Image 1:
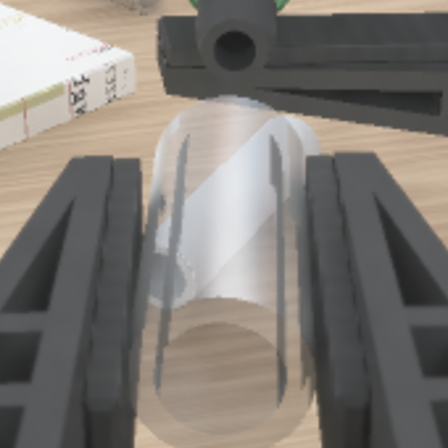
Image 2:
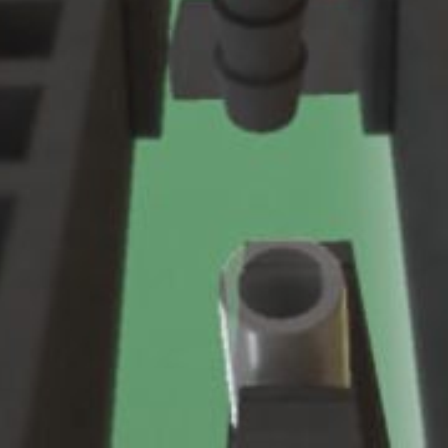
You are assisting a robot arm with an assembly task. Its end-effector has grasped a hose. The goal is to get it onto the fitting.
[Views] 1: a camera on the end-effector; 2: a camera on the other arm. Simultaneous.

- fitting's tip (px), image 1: (234, 51)
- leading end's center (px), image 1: (230, 164)
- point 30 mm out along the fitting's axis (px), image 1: (227, 192)
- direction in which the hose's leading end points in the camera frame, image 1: [0.03, -0.47, 0.88]
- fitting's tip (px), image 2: (261, 107)
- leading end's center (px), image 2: (281, 282)
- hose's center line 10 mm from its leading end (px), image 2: (286, 353)
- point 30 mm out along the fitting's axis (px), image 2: (265, 342)
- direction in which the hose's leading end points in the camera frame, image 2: [-0.06, -0.81, -0.59]
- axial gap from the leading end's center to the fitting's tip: 21.5 mm
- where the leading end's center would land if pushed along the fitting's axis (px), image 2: (280, 107)
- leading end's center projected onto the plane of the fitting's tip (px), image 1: (234, 67)
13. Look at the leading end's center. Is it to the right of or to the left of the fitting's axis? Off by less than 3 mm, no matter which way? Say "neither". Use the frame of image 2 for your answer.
neither
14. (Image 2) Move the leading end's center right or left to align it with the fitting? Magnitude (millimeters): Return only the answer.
left, 1.5 mm
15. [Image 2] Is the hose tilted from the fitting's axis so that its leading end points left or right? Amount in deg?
left, 3°
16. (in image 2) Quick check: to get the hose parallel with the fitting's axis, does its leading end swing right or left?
right
